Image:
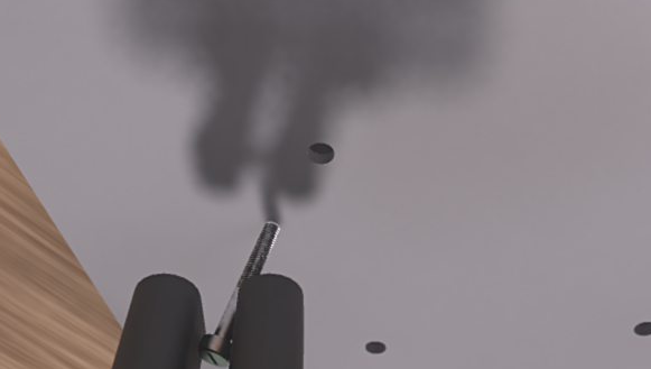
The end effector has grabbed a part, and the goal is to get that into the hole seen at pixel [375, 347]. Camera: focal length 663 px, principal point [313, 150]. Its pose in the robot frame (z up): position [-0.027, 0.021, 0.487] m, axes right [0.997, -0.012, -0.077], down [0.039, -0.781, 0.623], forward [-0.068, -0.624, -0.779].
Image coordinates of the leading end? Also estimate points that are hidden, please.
[273, 226]
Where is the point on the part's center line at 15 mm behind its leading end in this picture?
[239, 299]
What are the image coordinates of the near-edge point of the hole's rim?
[376, 341]
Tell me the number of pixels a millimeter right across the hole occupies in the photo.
4.8
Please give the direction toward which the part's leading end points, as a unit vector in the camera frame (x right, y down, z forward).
[0.32, -0.72, 0.62]
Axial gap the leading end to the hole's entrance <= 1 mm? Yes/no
yes
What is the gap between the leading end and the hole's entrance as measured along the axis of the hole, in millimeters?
0.6
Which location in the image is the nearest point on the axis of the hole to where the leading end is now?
[375, 350]
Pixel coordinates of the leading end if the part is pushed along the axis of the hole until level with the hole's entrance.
[273, 224]
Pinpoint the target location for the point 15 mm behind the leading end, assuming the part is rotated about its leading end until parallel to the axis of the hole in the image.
[261, 293]
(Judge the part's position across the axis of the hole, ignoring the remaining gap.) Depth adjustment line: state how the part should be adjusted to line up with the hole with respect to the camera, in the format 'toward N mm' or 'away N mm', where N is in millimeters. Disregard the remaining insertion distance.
away 33.7 mm
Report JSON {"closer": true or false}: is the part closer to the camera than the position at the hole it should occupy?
{"closer": true}
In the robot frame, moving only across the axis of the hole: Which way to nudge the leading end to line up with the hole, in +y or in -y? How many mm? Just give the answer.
34.7 mm -y
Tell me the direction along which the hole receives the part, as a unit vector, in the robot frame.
[0.00, 0.00, -1.00]
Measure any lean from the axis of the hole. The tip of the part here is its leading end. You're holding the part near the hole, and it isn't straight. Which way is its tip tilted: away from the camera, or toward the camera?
toward
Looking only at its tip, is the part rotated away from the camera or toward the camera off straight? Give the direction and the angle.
Toward the camera, 11°
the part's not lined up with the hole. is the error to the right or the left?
to the left
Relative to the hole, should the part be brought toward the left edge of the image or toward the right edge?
It should be brought toward the right edge.
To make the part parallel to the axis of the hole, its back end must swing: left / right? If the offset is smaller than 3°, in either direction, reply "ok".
right
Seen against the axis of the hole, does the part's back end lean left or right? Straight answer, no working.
left
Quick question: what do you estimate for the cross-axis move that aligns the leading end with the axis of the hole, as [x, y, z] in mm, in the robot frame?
[19.6, -34.7, 0.0]
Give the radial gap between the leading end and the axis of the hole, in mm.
39.8
